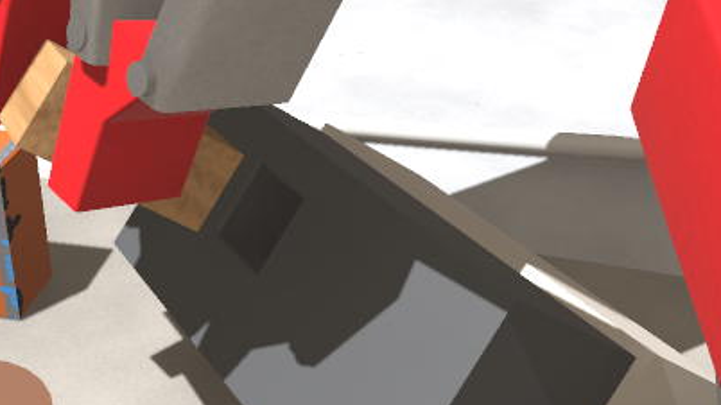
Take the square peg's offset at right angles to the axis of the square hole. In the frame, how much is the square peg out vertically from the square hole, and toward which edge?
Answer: 2.3 mm, toward the top edge
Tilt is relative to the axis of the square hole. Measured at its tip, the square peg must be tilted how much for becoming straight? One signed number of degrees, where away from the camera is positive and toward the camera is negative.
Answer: +7°
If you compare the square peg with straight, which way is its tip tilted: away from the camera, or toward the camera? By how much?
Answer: Toward the camera, 7 degrees
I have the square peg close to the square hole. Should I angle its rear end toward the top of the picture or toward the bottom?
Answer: Bottom
